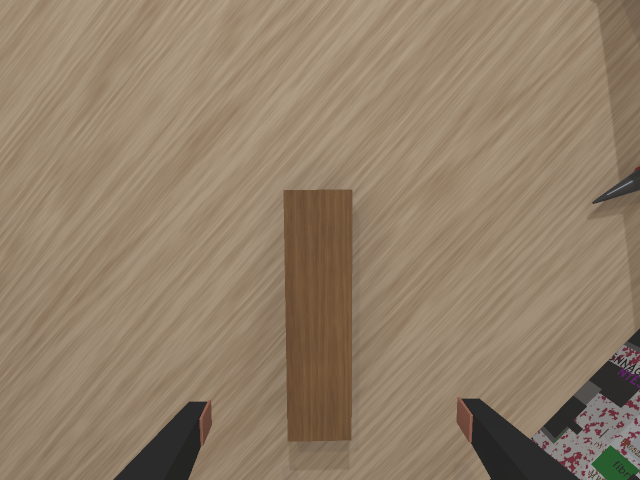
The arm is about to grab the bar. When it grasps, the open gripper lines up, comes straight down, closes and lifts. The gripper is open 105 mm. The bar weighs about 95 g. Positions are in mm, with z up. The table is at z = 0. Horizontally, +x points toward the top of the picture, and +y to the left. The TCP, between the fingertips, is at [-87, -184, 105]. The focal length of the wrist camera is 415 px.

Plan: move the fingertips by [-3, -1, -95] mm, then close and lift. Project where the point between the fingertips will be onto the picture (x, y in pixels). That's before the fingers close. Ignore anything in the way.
[328, 338]

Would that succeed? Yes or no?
Yes

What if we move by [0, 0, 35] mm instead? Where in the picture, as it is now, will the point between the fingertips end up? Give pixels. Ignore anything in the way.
[340, 464]

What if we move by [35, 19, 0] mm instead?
[289, 332]

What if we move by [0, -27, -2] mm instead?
[396, 408]

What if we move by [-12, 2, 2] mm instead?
[329, 440]

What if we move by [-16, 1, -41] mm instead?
[329, 398]

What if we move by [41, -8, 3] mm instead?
[355, 320]

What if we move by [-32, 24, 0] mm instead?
[279, 479]

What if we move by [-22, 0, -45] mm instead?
[330, 405]
